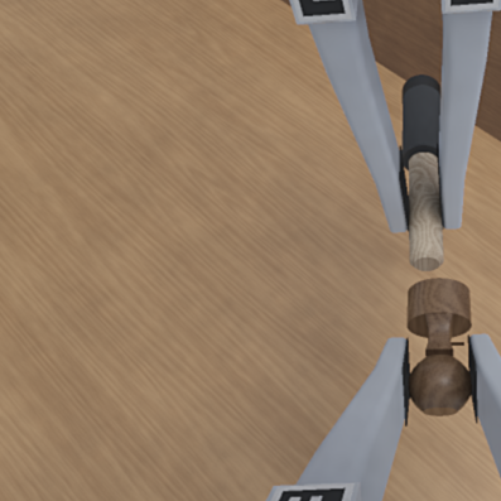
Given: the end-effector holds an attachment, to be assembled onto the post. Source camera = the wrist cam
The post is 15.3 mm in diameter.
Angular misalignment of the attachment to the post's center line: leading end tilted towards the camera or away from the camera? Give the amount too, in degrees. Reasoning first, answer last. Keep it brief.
If it were straight, the attachment would be seen about 59° from end-on
It's seen about 62° from end-on
Its tail end leans 62 - 59 = 3° away from the camera, so its leading end points towards the camera
Final answer: towards, 3 degrees

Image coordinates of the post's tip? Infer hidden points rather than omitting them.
(426, 264)

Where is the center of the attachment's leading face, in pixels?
(438, 293)

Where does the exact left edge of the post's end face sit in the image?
(413, 264)

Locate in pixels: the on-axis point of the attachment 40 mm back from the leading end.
(440, 385)

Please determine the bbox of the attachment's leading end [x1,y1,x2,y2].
[407, 277, 469, 306]

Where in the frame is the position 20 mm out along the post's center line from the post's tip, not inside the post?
(427, 304)

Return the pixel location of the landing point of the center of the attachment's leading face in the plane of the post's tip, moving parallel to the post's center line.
(437, 263)

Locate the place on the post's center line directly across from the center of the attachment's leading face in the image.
(427, 294)
